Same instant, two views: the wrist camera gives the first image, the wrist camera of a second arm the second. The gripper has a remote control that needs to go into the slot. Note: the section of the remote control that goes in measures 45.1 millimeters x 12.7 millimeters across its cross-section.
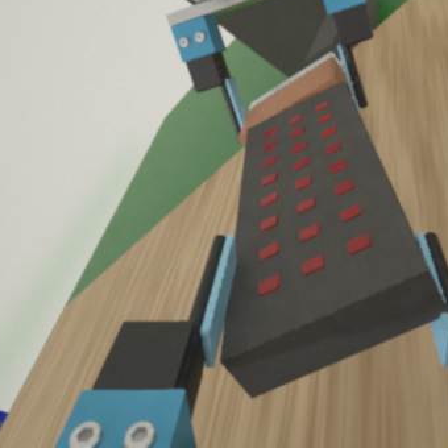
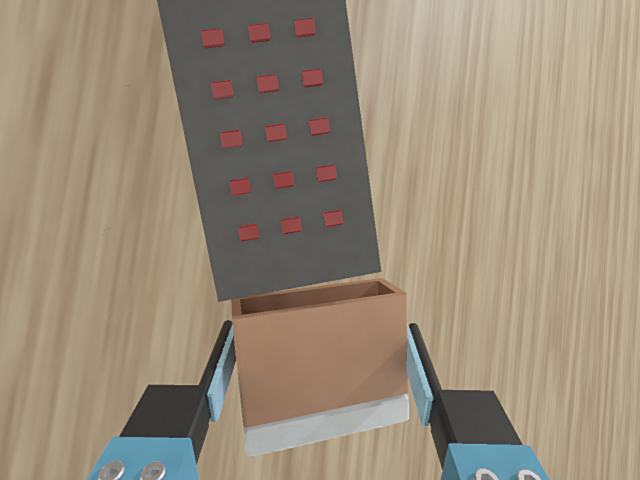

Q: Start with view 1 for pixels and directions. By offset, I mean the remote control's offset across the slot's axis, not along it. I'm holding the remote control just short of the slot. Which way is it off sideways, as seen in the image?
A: Right.
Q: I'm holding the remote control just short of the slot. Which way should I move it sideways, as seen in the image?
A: Left.
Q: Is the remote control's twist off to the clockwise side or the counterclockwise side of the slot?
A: clockwise
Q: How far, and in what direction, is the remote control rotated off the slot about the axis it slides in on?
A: 7 degrees clockwise
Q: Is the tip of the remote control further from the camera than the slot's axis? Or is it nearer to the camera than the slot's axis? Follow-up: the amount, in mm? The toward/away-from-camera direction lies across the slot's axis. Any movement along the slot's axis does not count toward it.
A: nearer, 7 mm
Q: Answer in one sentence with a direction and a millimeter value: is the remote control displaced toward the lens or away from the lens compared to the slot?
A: It is displaced 7 mm toward the lens.
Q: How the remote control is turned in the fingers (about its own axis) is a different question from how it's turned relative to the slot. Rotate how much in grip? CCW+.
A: -26°
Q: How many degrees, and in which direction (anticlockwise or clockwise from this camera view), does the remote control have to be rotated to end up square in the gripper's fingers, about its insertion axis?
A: 26°, clockwise
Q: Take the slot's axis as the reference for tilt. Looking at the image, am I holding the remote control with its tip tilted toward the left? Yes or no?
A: Yes
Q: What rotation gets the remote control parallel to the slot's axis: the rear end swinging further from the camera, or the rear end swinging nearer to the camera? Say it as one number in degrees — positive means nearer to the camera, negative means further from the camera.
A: -1
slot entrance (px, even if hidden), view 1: (296, 125)
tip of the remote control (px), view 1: (301, 117)
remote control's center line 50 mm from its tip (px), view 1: (310, 175)
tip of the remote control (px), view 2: (299, 281)
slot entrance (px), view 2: (317, 296)
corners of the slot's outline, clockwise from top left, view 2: (239, 299), (378, 280), (396, 292), (241, 314)
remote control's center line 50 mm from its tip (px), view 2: (270, 102)
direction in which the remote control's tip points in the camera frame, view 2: [0.15, 0.98, 0.15]
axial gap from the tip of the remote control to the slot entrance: 7 mm
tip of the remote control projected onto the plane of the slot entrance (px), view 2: (301, 302)
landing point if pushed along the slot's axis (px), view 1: (302, 111)
